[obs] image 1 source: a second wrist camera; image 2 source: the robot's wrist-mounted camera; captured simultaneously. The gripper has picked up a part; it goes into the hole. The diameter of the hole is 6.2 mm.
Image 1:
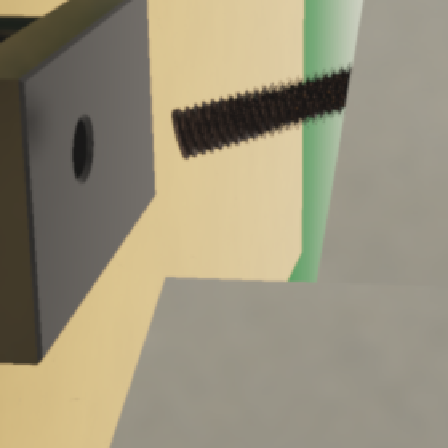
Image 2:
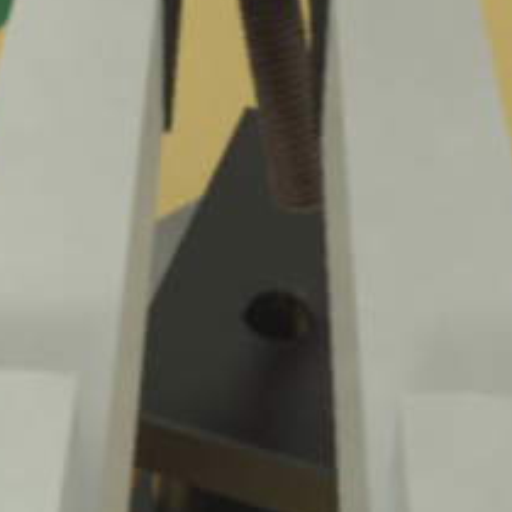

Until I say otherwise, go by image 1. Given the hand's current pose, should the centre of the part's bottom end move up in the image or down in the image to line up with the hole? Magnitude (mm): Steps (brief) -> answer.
Tip at (178, 135), hole at (83, 148)
Gap along the axis ≈ 8.5 mm
Pushed straight in, it lands at (102, 133)
Its miss has a component of 16.2 px up in the image
Scale that way ≈ 9.41 px/mm
Offset = 16.2 / 9.41 = 1.7 mm
Answer: Down, 1.7 mm
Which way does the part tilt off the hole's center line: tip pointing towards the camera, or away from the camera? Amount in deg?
Towards, 5°
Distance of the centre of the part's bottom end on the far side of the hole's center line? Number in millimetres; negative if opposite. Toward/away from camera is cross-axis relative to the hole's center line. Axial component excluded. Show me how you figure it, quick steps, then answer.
Image 1: tip at (178, 135), hole at (83, 148)
Image 2: tip at (304, 197), hole at (278, 310)
Let g be the gap along the axis, d the offset away from image 1's camera, and s the offset downward in image 1
s ≈ -1.7 mm
In image 1 it looks 10.0 mm out along the axis: 0.95 g + 0.3 d = 10.0
In image 2 it looks 2.1 mm across the axis (right is positive): 0.54 d + 0.84 s = 2.1
Solving: g = 8.5 mm, d = 6.5 mm
Answer: 6.5
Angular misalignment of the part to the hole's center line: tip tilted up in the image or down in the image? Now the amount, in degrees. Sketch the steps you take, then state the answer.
Tip at (178, 135)
10 mm back along its center line: (267, 110)
If it were straight, that would be at (269, 137)
The difference has a component of 26.7 px up in the image
At about 9.23 px/mm, that's 26.7 / 9.23 = 2.9 mm
Its tail end leans asin(2.9 / 10) = 17° that way, so its tip points down in the image
Answer: Down, 17°
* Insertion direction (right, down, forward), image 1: [-1.00, -0.02, 0.09]
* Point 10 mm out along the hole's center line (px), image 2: (281, 231)
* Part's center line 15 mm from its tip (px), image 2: (278, 53)
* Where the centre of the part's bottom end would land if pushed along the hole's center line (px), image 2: (301, 263)
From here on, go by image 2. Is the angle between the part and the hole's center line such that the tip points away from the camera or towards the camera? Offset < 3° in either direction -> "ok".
Towards
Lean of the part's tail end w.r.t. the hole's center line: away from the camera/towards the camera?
Away
